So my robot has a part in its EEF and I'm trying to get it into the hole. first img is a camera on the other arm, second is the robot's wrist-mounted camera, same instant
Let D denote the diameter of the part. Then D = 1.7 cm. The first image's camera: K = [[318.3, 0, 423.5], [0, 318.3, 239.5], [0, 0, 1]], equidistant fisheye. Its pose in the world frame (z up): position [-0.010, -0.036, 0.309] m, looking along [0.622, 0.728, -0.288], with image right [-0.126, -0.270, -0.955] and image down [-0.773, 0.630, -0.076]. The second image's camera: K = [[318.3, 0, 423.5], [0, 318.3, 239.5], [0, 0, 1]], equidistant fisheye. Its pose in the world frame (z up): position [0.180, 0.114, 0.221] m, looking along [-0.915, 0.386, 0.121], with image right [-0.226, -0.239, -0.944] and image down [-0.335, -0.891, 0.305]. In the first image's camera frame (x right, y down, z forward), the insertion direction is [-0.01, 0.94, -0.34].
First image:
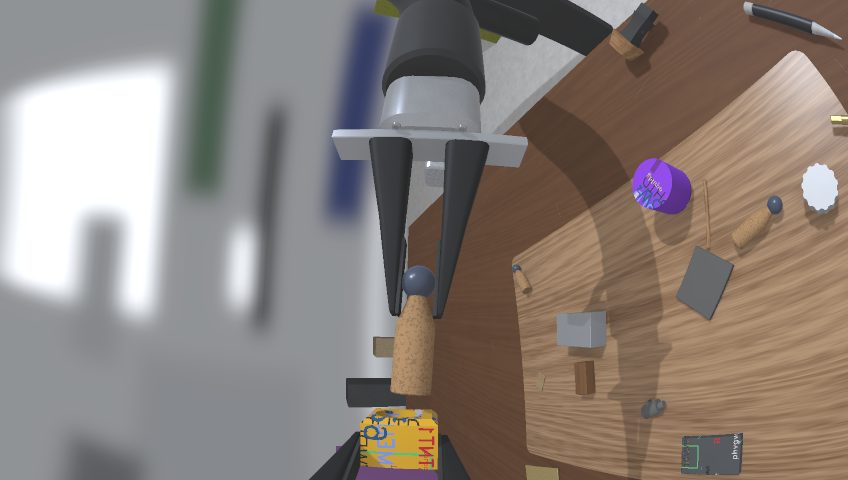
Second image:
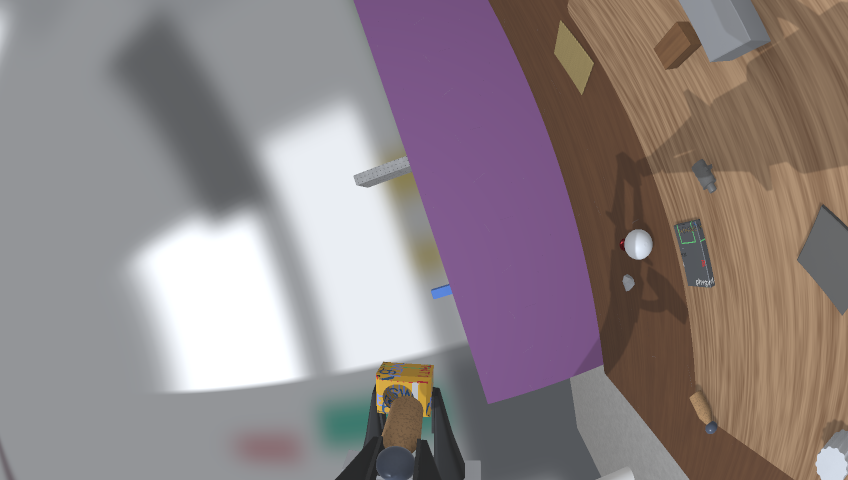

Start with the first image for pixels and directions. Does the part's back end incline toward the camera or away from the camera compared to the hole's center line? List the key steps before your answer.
Leading end at [410, 393]
50 mm back along its center line: [419, 280]
If it were straight, that would be at [411, 278]
The difference has a component of 0.9 px away from the camera
At about 0.49 px/mm, that's 0.9 / 0.49 = 1.8 mm
Its back end leans asin(1.8 / 50) = 2° that way, so its leading end points toward the camera
Answer: Away

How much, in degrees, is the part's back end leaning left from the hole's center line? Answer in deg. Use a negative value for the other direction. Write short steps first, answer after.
Leading end at [410, 393]
50 mm back along its center line: [419, 280]
If it were straight, that would be at [411, 278]
The difference has a component of 7.2 px right
At about 2.26 px/mm, that's 7.2 / 2.26 = 3.2 mm
Its back end leans asin(3.2 / 50) = 4° that way, so its leading end points left
Answer: -4

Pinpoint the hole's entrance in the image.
[396, 413]

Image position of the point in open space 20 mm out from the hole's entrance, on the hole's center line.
[396, 368]

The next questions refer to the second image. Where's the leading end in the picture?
[406, 409]

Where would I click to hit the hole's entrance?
[398, 398]

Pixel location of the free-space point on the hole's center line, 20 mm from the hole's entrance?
[391, 416]

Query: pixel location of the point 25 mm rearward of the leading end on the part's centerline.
[402, 434]

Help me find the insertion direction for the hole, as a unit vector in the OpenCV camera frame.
[0.10, 0.01, 1.00]

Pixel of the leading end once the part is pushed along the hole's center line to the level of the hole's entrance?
[409, 401]

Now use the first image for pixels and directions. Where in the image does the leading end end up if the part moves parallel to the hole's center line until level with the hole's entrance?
[410, 414]

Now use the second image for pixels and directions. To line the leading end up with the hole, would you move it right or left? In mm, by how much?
Left, 6.3 mm

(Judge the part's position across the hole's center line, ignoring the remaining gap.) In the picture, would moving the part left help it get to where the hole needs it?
Yes
